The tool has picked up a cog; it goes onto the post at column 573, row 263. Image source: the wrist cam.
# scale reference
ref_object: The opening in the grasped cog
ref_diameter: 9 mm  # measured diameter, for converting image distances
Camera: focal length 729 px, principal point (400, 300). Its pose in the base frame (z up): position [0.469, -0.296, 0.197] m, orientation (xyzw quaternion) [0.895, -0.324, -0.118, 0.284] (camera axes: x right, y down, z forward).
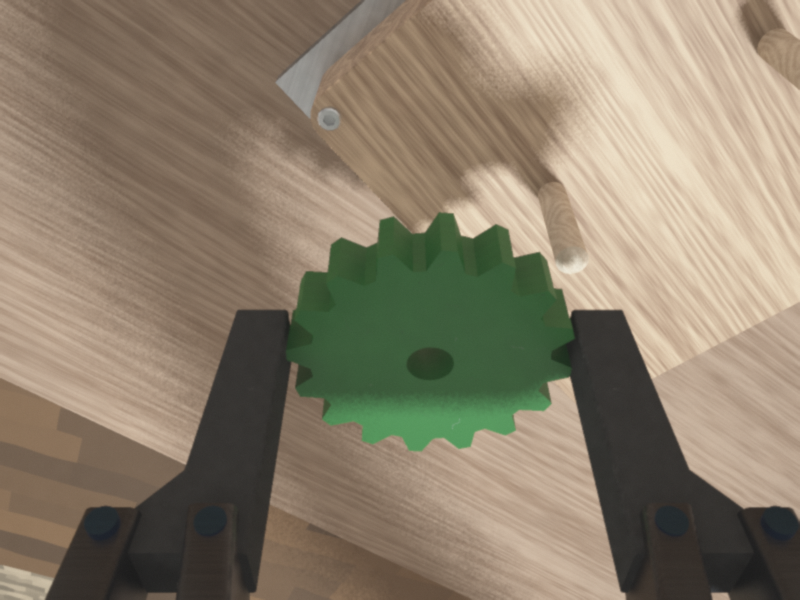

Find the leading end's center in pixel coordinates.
(428, 324)
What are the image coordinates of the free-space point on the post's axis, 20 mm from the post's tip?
(589, 318)
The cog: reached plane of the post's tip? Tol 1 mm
no
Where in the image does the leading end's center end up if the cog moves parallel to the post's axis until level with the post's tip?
(428, 264)
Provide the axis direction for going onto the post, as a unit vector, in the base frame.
[0.00, 0.00, -1.00]
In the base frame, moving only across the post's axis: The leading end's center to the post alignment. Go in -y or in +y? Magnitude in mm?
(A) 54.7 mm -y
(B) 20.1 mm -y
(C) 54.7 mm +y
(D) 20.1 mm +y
B
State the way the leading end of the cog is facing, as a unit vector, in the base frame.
[0.04, 0.09, -0.99]
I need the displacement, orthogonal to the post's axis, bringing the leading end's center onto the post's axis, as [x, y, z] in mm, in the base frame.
[25.0, -20.1, 0.0]
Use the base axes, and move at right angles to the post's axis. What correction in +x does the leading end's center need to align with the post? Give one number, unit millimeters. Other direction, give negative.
25.0
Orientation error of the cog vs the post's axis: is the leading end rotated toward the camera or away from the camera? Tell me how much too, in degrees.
6° toward
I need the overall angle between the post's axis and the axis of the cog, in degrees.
6
